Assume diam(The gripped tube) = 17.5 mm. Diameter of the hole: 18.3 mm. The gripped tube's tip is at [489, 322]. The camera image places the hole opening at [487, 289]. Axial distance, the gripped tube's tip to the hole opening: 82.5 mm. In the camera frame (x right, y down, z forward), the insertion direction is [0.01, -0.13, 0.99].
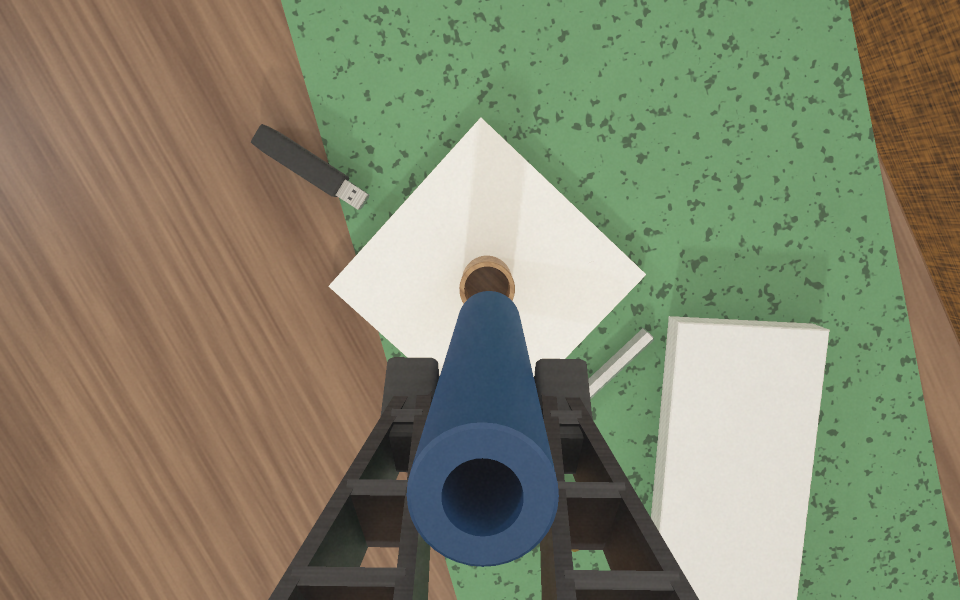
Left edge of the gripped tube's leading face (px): [457, 321]

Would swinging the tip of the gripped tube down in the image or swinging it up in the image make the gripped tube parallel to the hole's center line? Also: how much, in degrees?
Down, 1°
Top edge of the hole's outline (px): [487, 266]

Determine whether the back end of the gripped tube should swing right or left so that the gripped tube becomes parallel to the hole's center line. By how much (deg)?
Right, 1°

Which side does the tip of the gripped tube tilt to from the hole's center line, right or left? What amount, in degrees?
Right, 1°
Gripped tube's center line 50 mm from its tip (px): [487, 364]
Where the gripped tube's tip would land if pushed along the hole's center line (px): [487, 287]
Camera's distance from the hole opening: 27.3 cm

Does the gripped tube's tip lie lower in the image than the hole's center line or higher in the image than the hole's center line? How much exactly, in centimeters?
Higher, 0.07 cm
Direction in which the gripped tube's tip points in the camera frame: [0.02, -0.14, 0.99]
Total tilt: 1°
